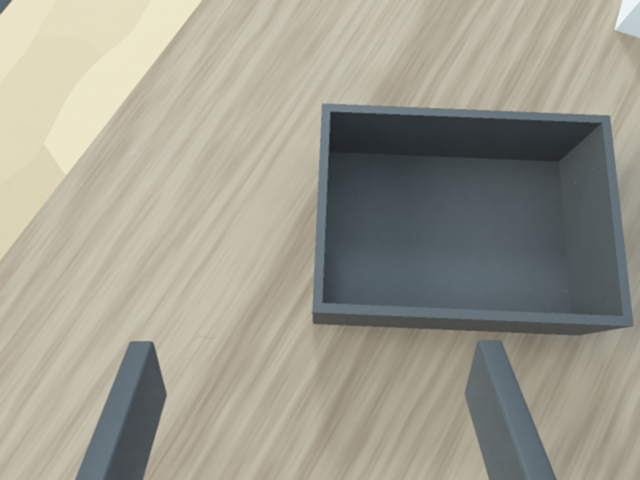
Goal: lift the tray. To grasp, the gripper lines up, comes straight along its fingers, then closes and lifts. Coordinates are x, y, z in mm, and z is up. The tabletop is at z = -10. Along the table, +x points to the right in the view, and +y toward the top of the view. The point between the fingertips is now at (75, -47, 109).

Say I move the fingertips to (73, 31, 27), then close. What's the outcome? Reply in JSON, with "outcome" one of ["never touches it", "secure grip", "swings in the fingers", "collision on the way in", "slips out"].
{"outcome": "secure grip"}
